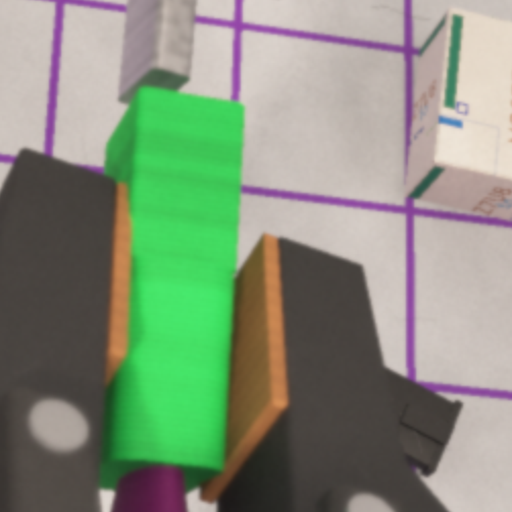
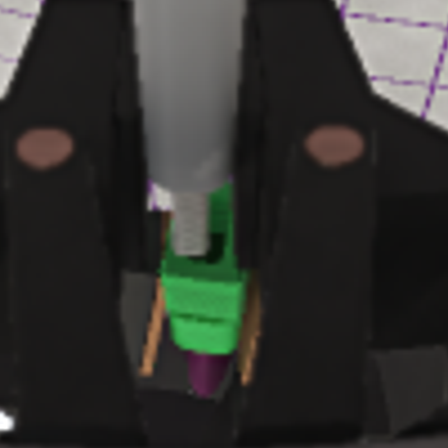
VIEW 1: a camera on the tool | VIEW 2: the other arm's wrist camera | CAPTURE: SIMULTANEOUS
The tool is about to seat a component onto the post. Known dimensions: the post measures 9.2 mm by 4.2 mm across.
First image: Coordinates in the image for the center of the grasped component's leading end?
[173, 123]
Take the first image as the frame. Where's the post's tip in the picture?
[153, 89]
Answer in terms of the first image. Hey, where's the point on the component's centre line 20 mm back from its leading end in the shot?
[160, 320]
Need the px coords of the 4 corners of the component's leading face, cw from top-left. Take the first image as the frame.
[139, 84], [247, 101], [203, 159], [104, 143]
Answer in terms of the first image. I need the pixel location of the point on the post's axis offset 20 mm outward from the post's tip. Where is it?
[136, 283]
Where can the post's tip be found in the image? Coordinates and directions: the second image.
[190, 223]
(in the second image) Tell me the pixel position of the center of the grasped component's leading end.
[209, 229]
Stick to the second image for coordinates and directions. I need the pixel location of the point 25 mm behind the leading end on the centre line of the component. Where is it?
[211, 285]
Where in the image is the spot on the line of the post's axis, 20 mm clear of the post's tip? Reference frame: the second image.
[190, 272]
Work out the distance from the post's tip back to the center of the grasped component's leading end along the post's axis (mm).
2.9
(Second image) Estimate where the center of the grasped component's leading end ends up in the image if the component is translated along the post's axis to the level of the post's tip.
[210, 221]
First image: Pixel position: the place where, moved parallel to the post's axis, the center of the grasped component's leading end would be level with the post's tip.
[175, 97]
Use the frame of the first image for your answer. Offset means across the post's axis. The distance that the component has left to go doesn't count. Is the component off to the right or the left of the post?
It's off to the right.
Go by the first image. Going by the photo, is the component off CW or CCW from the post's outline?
It's off 11° CCW.
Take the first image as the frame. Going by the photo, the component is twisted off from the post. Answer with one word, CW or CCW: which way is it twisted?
CCW
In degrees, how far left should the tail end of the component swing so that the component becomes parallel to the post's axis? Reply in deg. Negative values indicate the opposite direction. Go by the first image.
1
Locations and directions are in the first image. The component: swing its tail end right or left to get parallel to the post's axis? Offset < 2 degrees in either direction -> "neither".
neither
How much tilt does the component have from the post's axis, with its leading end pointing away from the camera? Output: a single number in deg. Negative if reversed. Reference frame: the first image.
-1
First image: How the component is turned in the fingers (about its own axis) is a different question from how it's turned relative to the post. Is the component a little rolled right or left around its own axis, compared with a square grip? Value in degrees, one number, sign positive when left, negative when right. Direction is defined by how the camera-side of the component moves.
6
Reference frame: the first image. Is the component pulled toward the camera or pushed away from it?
pushed
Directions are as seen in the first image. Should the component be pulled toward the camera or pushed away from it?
pulled
